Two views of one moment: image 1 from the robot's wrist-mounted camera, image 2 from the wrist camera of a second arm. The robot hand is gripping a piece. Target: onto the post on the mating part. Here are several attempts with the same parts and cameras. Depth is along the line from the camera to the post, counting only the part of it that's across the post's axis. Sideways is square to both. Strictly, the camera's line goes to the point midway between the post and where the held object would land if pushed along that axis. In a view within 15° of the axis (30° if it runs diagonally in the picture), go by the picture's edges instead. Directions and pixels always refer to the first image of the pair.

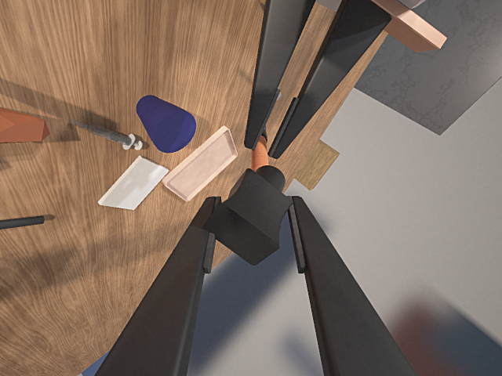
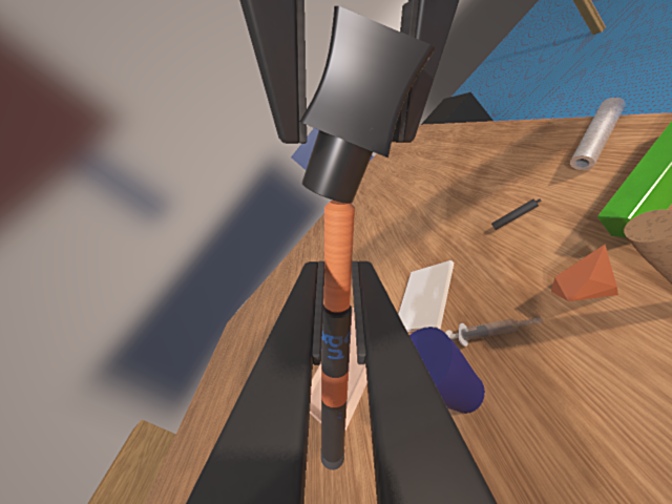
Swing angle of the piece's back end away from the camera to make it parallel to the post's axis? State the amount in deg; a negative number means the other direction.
8
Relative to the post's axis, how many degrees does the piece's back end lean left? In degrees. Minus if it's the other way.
18
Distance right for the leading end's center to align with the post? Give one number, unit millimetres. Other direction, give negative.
-4.8
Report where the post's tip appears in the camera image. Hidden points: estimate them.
(260, 176)

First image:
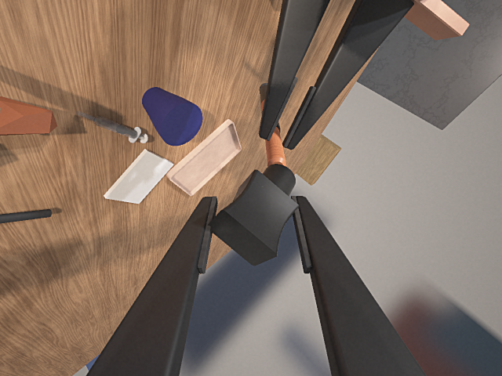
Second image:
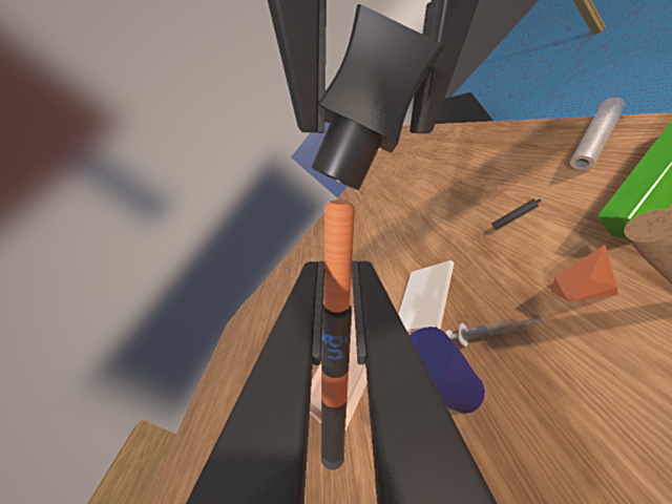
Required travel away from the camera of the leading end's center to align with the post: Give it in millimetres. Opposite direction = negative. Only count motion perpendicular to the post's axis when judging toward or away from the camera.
-2.3
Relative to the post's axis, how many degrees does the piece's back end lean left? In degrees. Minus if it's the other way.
26
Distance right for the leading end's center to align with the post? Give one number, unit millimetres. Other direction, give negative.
-0.6
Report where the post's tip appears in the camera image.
(277, 166)

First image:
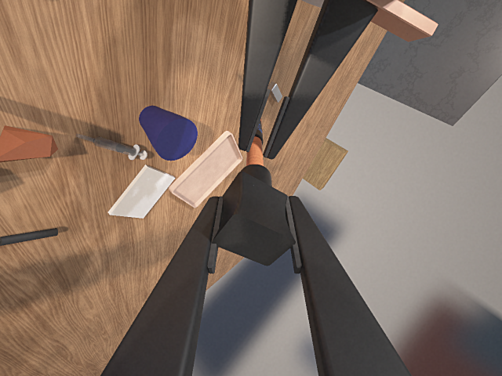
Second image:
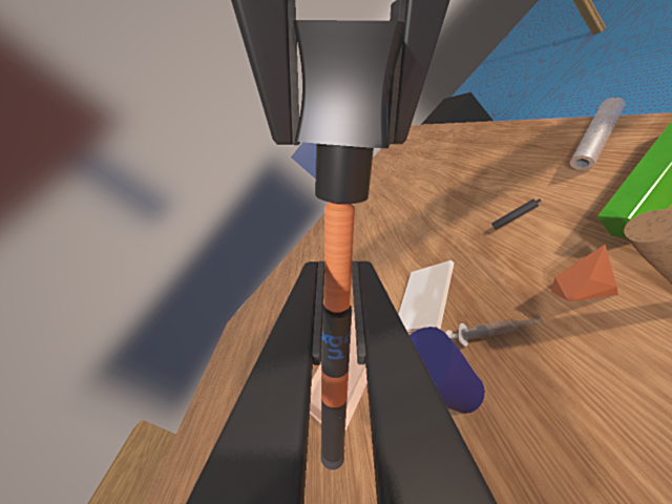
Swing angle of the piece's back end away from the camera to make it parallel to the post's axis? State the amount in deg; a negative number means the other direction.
2
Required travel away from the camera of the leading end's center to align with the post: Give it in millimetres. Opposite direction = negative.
1.4
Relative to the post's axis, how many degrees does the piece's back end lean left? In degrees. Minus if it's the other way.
1
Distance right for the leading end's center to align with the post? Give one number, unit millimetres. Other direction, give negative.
0.0
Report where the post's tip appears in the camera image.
(254, 177)

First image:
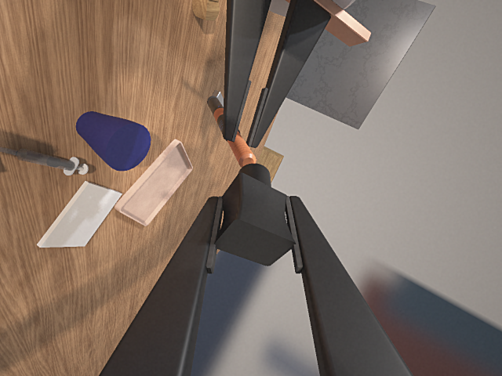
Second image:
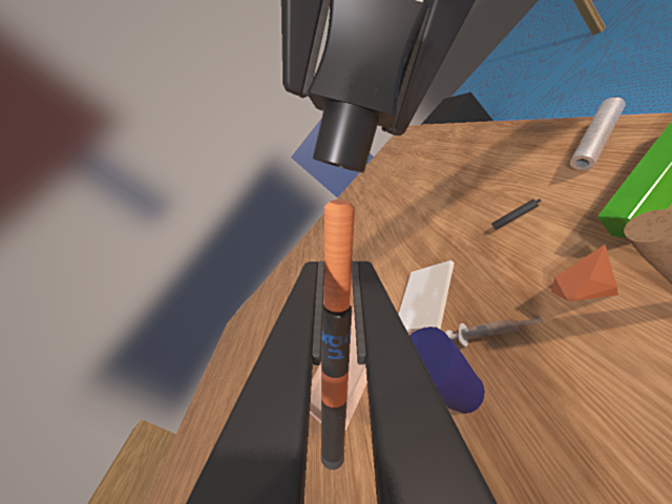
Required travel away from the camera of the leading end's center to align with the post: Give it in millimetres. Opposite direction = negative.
-2.1
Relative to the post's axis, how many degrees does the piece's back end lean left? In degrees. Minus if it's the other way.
17
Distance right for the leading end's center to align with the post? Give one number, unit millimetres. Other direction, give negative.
1.1
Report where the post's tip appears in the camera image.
(248, 162)

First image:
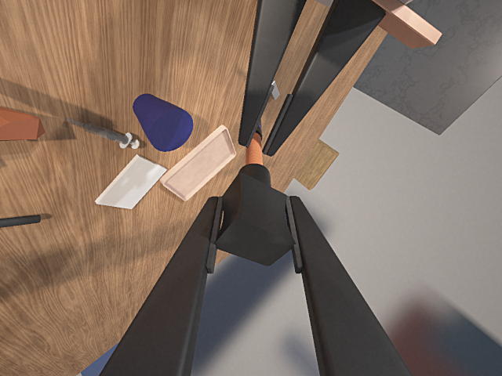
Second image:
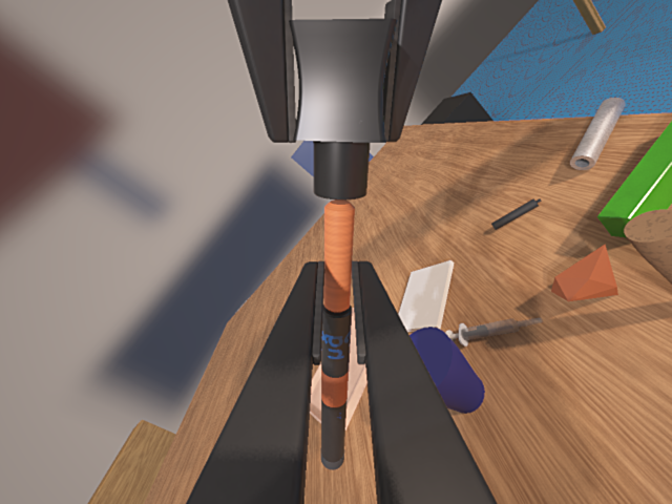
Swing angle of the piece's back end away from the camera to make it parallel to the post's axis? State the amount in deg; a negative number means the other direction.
0
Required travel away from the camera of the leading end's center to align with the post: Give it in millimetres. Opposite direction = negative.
0.0
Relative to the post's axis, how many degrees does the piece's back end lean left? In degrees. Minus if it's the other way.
0
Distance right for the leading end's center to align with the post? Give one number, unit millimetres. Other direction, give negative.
0.0
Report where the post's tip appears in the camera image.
(253, 173)
